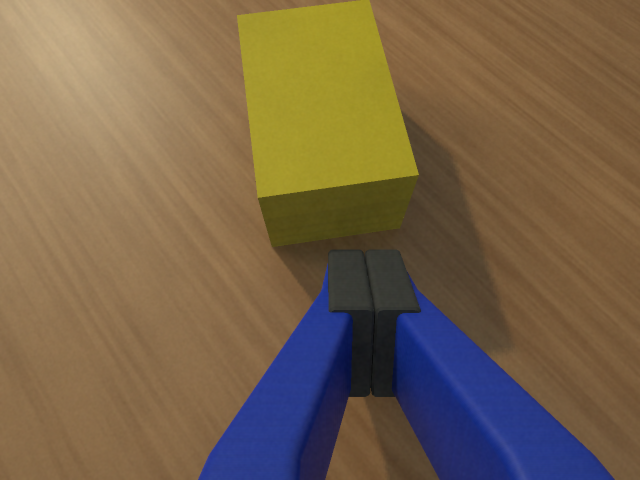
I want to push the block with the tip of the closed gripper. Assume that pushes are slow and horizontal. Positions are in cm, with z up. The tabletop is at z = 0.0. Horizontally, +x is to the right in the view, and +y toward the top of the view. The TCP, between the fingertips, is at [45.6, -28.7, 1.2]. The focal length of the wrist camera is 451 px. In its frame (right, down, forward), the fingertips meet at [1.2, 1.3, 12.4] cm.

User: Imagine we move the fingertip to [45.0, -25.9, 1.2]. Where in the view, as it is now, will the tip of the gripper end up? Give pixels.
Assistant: [340, 200]

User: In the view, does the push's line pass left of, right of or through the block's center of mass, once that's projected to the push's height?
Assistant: Through it

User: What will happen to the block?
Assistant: It slides along with almost no turn.
